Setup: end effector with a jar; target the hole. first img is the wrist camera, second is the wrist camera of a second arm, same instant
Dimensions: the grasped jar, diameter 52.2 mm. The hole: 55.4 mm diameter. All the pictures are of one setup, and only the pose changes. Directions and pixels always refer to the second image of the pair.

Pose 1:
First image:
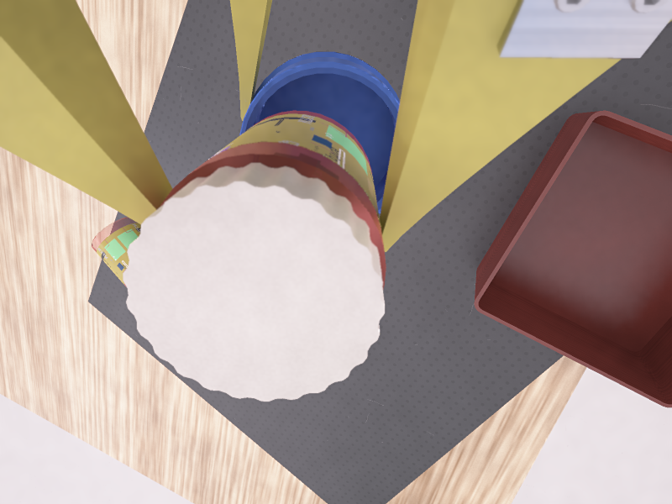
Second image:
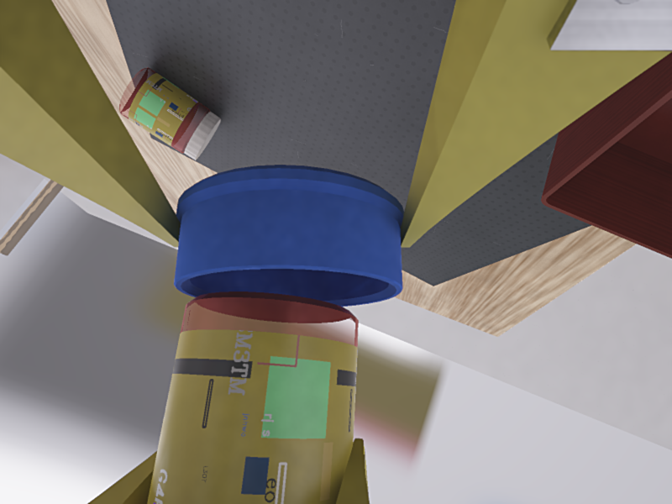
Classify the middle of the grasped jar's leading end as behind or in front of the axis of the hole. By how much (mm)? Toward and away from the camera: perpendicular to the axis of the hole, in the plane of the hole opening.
behind, 12.1 mm
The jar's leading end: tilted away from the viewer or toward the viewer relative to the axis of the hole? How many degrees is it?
away, 3 degrees
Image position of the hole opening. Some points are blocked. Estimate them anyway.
[291, 293]

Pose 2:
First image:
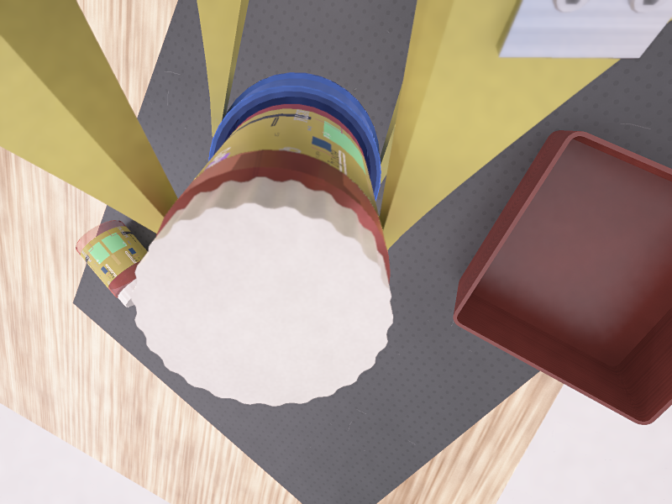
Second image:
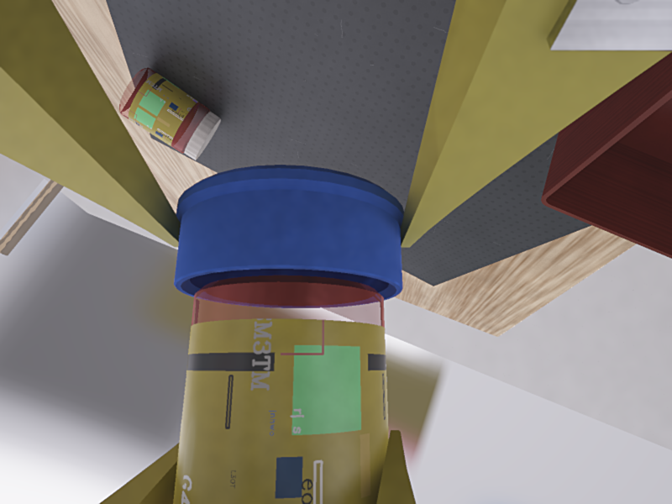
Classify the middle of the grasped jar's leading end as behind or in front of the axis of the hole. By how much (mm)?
0.0 mm
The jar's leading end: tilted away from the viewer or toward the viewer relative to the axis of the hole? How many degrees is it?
0 degrees
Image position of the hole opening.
[291, 293]
